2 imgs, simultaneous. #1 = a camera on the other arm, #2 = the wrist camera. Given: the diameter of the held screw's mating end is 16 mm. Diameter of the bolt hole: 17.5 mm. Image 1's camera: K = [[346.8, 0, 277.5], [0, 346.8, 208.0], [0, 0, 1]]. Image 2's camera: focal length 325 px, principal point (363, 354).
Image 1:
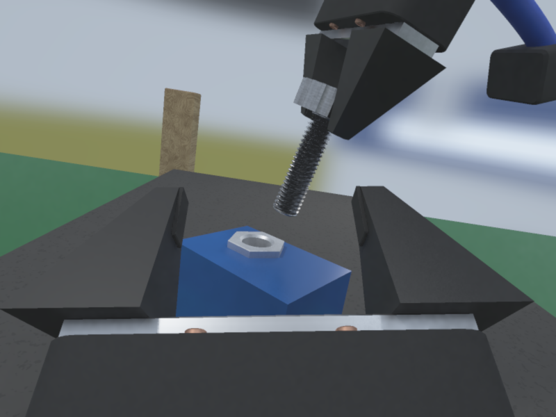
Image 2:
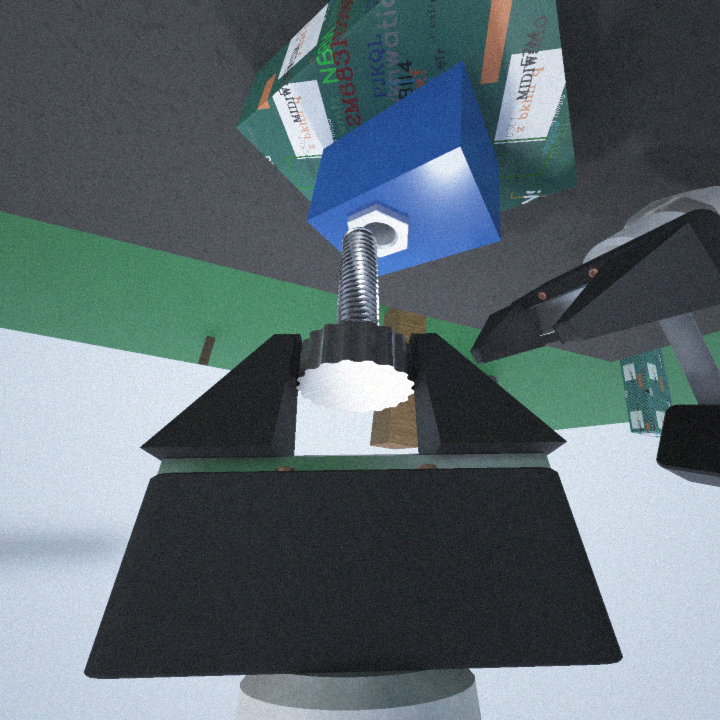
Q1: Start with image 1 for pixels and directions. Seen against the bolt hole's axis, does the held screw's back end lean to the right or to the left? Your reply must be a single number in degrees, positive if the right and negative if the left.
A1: 13
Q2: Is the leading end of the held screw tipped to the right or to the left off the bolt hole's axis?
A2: Left
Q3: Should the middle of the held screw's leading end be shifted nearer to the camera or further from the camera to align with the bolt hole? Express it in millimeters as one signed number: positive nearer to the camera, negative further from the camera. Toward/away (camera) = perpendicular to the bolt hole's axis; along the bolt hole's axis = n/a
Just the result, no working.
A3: 11.4
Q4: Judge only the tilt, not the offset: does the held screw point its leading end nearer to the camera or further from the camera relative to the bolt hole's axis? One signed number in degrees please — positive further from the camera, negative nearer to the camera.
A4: 3
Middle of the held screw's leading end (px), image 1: (284, 211)
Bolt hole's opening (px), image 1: (257, 240)
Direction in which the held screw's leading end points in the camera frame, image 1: [-0.37, 0.88, 0.29]
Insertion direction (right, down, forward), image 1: [-0.15, 0.95, 0.26]
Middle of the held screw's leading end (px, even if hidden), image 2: (359, 241)
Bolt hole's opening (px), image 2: (378, 236)
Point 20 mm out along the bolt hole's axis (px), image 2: (373, 269)
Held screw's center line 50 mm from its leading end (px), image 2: (357, 332)
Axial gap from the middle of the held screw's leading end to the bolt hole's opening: 16.9 mm
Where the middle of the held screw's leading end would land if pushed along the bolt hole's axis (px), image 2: (364, 211)
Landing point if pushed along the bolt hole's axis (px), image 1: (280, 237)
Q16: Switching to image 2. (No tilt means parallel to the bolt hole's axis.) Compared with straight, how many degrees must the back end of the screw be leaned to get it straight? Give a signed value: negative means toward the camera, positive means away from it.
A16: +12°
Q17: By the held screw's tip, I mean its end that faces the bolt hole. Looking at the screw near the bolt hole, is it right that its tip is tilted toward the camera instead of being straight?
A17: No
